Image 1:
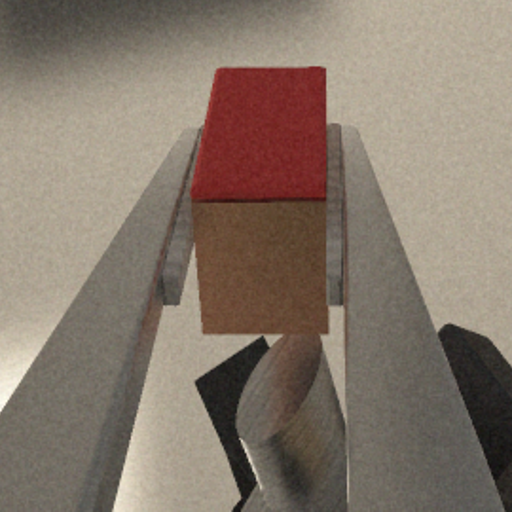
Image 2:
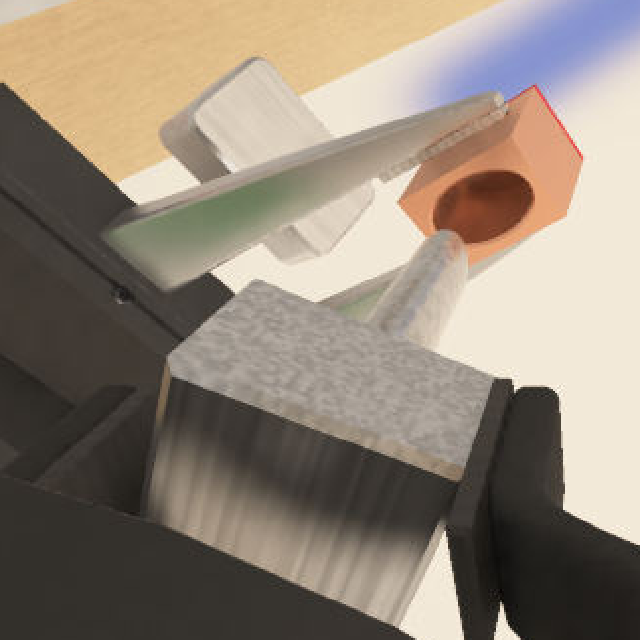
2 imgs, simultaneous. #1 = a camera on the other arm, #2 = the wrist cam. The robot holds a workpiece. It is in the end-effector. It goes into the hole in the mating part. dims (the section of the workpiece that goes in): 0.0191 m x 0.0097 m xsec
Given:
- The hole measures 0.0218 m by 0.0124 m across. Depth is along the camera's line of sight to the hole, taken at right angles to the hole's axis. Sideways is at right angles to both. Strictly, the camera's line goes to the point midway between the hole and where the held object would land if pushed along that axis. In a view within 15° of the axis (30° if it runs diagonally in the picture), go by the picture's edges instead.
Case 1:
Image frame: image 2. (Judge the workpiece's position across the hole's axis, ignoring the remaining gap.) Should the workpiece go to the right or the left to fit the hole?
It should go to the right.
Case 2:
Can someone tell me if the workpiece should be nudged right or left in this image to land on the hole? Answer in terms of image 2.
It should be nudged right.
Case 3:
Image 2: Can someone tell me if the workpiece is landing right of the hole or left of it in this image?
It's landing left of it.
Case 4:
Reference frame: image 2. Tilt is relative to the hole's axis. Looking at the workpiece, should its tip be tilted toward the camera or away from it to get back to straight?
toward
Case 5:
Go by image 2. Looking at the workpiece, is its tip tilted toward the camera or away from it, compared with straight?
away
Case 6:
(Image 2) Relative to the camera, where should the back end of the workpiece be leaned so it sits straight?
Away from the camera
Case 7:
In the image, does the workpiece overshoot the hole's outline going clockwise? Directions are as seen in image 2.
No.
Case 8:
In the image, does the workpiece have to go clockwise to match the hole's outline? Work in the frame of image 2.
Yes.
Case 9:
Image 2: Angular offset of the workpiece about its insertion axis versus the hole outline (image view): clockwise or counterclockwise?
counterclockwise
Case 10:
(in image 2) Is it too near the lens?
No
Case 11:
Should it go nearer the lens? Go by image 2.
Yes
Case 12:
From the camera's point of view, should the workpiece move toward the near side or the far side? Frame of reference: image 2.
Toward the near side.
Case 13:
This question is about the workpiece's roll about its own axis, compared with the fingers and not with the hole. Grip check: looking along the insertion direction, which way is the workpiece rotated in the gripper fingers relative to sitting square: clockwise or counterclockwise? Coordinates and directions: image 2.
Clockwise
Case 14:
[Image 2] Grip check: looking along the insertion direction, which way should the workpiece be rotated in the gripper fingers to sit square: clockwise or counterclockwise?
Counterclockwise
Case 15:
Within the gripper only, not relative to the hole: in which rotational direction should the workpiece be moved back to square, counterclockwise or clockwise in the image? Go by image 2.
Counterclockwise
